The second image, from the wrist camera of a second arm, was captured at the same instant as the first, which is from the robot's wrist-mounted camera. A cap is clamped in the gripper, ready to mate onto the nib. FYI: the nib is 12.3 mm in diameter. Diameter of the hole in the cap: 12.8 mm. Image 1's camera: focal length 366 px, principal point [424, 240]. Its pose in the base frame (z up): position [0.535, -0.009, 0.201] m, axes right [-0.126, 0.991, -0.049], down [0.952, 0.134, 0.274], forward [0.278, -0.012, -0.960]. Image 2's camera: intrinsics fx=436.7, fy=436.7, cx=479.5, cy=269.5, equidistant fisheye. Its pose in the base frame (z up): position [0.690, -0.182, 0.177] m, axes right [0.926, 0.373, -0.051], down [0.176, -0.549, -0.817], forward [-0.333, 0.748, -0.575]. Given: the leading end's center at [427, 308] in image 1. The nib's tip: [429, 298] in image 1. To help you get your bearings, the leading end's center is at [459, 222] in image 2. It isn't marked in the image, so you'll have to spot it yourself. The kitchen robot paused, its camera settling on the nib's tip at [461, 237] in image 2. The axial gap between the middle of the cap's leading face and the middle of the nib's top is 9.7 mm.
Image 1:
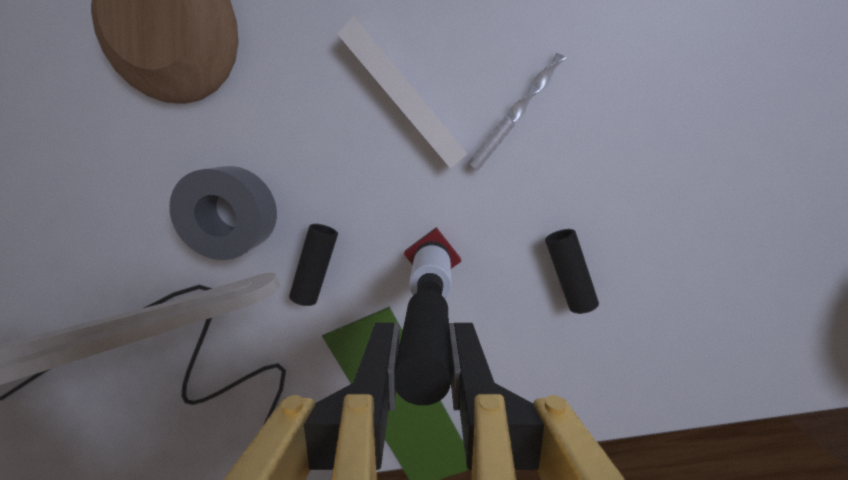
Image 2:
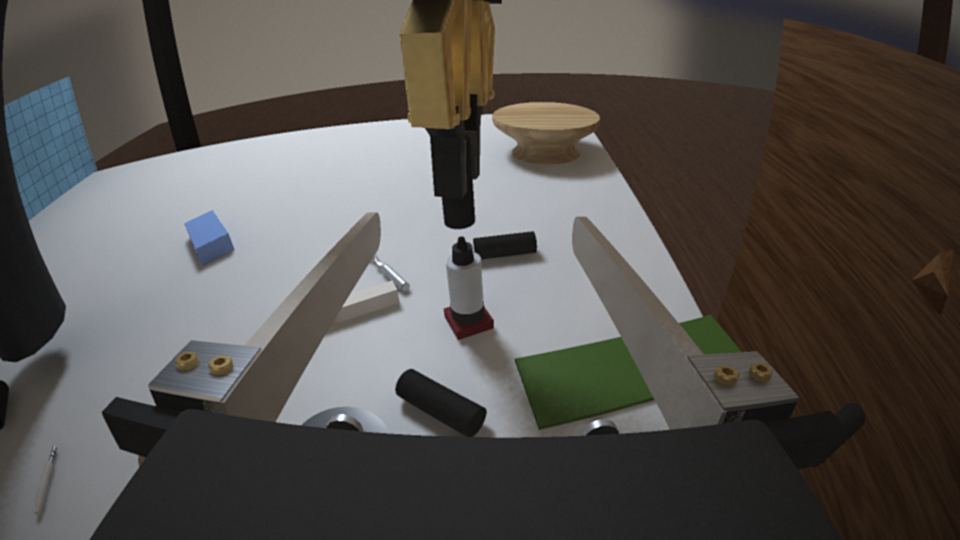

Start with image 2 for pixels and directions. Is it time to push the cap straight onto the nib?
Yes. It's lined up and straight, so slide it straight on.
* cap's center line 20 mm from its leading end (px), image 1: [425, 335]
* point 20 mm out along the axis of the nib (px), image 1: [427, 321]
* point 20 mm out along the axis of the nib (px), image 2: [458, 204]
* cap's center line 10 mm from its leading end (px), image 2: [458, 204]
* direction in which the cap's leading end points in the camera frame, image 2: [0.05, 0.82, 0.57]
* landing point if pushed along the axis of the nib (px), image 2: [461, 238]
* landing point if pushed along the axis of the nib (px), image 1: [428, 298]
